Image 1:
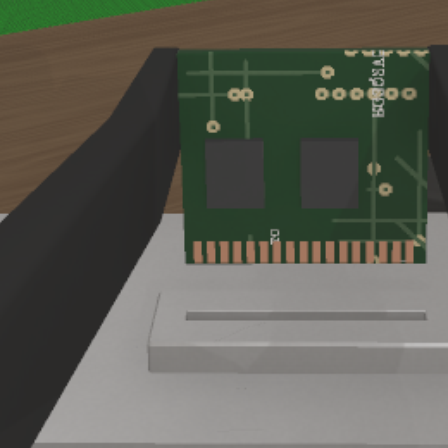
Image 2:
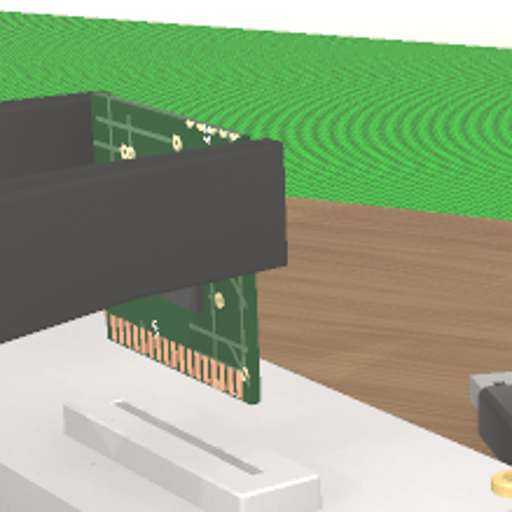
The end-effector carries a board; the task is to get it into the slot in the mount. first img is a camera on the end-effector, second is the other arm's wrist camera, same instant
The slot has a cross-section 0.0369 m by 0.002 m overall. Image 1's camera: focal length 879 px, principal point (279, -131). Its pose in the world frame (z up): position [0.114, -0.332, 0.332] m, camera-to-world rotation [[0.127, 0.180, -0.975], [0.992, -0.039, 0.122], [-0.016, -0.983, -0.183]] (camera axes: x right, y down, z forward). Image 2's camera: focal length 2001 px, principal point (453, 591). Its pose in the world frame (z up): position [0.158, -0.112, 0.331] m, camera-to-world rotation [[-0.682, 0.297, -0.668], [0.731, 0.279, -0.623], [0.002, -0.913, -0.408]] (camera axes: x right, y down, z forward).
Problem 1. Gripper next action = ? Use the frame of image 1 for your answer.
It's lined up and straight, so push it straight in.
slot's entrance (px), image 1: (305, 315)
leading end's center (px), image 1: (305, 261)
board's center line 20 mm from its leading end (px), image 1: (303, 140)
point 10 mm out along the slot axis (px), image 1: (305, 256)
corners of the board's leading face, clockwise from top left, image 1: (186, 258), (424, 258), (426, 264), (185, 264)
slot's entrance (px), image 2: (184, 435)
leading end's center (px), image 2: (180, 370)
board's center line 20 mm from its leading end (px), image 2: (172, 222)
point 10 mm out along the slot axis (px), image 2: (181, 364)
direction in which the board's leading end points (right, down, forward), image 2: [0.00, 0.91, 0.41]
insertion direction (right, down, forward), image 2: [0.00, 0.91, 0.41]
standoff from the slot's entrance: 9 mm
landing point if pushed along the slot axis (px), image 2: (184, 435)
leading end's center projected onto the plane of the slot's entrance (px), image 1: (305, 315)
